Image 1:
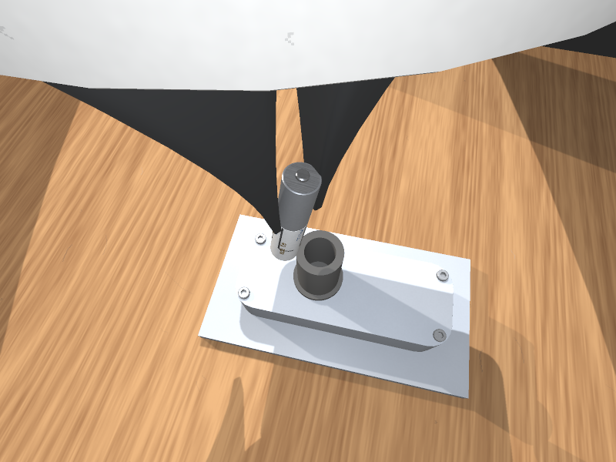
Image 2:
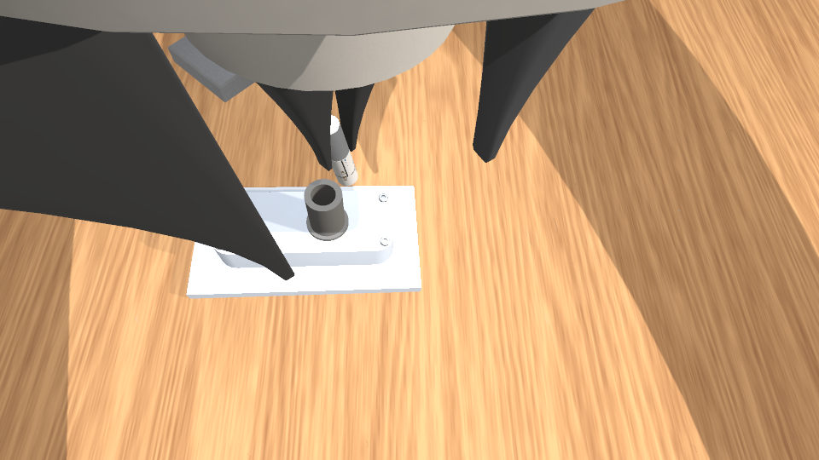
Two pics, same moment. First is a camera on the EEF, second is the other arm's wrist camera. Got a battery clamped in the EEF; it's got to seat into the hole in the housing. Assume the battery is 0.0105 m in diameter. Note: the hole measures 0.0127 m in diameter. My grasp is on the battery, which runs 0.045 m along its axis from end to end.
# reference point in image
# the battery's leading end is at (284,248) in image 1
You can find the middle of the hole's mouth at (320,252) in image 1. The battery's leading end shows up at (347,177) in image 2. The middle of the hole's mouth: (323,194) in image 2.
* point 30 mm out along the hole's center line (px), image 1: (323,215)
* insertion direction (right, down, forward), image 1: [0.00, 0.44, 0.90]
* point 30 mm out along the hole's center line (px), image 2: (317,160)
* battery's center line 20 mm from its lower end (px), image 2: (339,155)
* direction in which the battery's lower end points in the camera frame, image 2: [0.08, 0.39, 0.92]
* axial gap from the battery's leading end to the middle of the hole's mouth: 8.7 mm
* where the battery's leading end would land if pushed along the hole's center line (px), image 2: (348,186)
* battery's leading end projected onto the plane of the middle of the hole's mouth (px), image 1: (285,256)
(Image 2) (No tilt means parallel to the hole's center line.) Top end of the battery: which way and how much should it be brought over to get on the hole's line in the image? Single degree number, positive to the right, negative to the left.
9°
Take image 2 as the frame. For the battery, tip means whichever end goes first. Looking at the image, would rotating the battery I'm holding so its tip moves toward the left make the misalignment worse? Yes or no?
No
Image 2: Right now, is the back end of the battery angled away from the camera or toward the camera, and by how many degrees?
Toward the camera, 3 degrees
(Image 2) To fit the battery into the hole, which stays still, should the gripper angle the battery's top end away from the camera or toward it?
Angle the top end 3 degrees away from the camera.
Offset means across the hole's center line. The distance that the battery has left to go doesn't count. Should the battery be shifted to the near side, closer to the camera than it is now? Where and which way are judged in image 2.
Yes
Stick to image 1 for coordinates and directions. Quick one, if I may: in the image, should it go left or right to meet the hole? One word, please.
right
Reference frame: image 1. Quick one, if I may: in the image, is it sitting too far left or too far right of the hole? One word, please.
left
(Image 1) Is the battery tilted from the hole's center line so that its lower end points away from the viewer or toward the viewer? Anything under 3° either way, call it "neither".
neither
